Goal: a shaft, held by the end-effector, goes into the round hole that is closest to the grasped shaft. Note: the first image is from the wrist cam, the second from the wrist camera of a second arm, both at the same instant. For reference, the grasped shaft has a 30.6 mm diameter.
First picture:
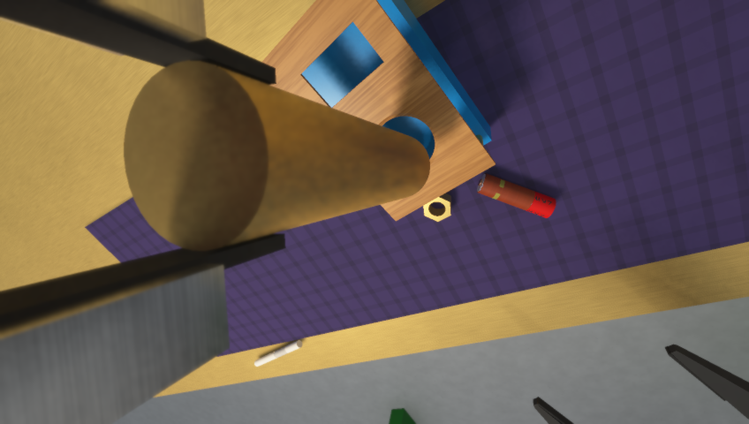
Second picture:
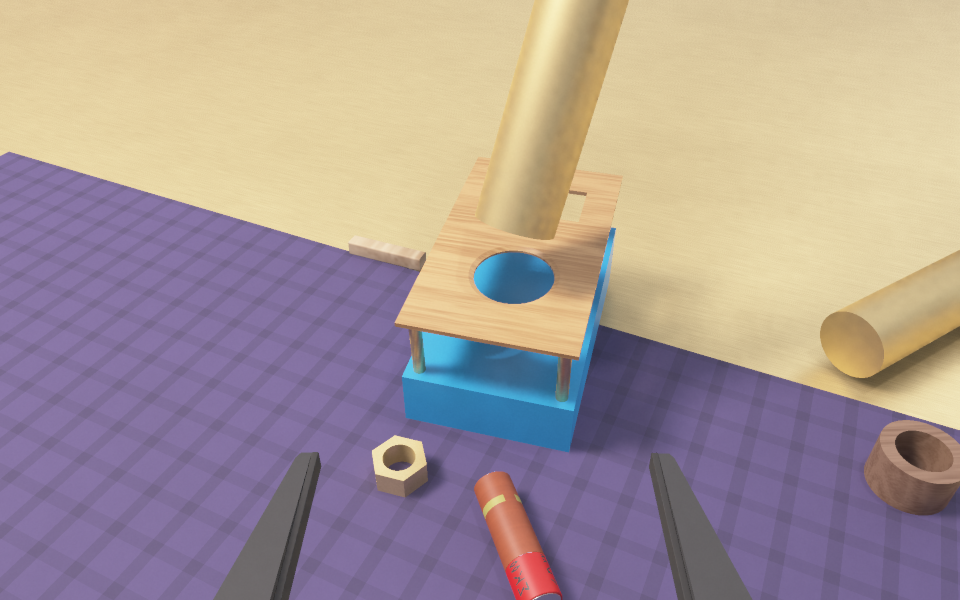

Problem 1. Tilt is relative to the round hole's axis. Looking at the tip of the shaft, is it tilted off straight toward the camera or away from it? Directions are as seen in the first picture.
Away

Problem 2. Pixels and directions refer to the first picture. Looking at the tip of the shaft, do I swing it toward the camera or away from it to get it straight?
Toward

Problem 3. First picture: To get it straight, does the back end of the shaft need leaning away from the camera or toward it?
Away from the camera

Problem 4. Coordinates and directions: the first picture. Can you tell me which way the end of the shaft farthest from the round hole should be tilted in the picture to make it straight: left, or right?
Right

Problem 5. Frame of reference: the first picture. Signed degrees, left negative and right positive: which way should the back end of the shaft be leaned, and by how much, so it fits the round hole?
+16°
